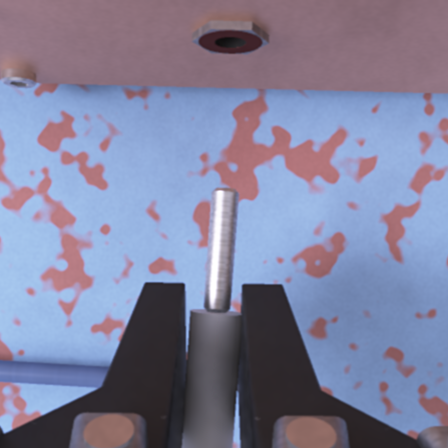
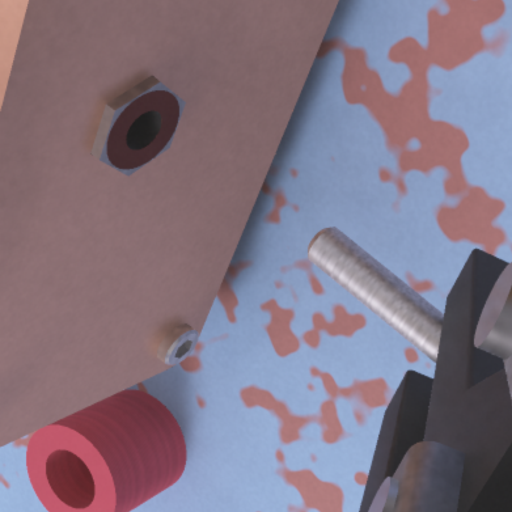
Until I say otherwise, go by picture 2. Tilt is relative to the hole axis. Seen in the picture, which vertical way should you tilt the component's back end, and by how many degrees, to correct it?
Up, 2°
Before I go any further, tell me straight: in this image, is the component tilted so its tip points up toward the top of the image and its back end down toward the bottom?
Yes
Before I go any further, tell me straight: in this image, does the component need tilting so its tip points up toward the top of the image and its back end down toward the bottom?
No
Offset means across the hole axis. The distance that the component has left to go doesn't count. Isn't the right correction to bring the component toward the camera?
Yes
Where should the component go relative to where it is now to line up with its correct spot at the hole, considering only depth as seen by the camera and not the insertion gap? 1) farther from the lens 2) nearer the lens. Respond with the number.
2
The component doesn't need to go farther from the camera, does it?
No, it doesn't.
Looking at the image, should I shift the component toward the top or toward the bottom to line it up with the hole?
Shift it toward the bottom of the image.
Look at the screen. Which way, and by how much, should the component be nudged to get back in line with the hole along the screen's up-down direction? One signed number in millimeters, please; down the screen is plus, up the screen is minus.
+2 mm
